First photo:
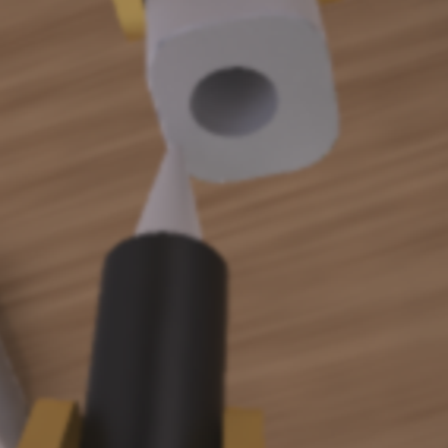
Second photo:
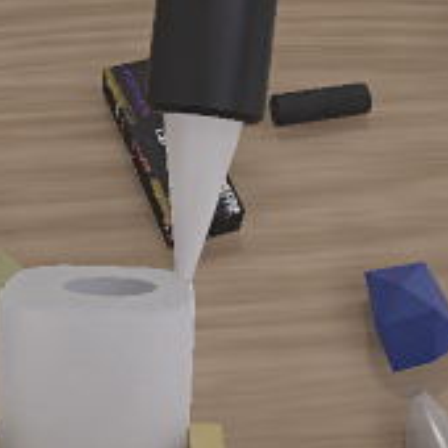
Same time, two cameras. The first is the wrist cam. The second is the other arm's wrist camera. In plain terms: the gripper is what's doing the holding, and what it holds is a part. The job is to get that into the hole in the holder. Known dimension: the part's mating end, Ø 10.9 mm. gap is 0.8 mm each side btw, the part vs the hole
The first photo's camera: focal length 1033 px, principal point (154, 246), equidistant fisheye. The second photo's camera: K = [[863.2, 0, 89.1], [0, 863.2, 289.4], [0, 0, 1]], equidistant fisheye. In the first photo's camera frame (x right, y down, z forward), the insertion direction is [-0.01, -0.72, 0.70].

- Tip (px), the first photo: (175, 148)
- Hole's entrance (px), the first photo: (234, 103)
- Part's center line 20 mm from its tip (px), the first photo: (167, 255)
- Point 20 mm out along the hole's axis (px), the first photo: (244, 201)
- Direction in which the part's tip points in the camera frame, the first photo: [0.07, -0.76, 0.64]
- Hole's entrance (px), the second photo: (110, 286)
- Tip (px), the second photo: (183, 278)
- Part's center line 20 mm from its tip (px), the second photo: (201, 132)
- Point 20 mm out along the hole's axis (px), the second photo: (113, 132)
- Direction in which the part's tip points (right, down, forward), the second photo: [-0.11, 0.98, 0.16]
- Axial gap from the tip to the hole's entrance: 0 mm
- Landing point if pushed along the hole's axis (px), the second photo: (183, 279)
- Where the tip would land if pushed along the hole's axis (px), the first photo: (175, 147)

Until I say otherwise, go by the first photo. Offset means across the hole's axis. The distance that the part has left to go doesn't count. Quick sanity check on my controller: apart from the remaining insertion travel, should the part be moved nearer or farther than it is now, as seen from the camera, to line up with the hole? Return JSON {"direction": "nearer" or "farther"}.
{"direction": "nearer"}

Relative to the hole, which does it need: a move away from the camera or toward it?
toward

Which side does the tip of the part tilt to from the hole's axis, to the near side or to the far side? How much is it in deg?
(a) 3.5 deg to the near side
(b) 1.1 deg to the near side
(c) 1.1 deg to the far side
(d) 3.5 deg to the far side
a

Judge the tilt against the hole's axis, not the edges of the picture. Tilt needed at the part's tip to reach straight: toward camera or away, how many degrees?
Away, 3.5°

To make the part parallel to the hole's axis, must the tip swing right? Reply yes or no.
No

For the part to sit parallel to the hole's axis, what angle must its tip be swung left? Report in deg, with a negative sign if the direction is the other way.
4.9
